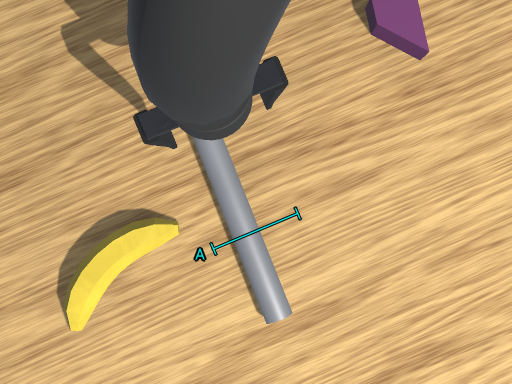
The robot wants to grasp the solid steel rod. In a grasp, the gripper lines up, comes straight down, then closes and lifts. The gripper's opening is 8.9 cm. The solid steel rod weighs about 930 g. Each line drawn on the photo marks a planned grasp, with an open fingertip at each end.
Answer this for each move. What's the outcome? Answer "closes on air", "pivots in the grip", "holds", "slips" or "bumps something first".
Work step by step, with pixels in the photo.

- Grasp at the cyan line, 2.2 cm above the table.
Open fingertips: [213, 248] and [297, 213]
Way in: clear.
The fingers overlap it by 0.5 cm from their tips.
They meet a corner or a slope.
That's too steep for friction to hold.
Answer: slips
